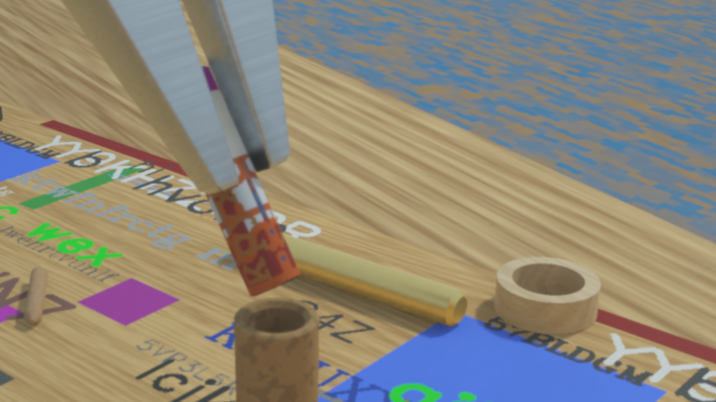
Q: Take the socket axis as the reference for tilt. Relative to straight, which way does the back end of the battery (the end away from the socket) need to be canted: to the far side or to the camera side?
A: Camera side

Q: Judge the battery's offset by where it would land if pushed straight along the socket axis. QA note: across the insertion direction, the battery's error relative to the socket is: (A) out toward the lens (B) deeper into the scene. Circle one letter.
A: B

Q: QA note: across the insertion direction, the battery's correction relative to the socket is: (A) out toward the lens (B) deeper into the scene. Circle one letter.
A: A

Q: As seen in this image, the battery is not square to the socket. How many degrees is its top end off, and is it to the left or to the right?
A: 23 degrees, to the left

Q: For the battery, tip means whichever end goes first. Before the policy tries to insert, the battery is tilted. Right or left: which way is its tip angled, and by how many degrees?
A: Right, 23 degrees

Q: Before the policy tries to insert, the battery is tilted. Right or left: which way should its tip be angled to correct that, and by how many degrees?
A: Left, 23 degrees
